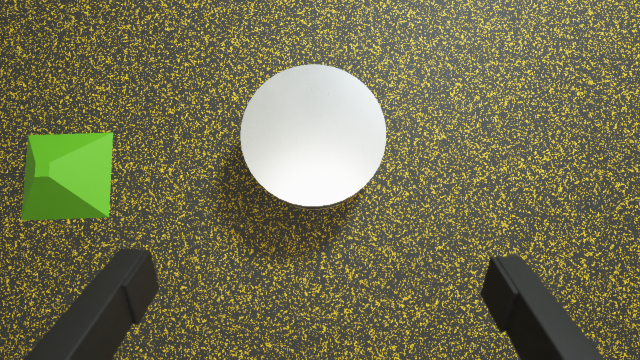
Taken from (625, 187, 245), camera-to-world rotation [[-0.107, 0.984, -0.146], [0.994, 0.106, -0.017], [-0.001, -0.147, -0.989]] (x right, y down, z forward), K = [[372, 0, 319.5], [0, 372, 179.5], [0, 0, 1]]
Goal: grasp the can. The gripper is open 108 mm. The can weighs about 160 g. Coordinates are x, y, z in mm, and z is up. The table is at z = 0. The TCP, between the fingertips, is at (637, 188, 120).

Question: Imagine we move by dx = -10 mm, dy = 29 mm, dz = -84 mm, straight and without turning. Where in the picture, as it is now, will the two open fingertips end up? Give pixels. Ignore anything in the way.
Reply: (277, 243) and (472, 246)

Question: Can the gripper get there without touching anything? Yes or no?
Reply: Yes
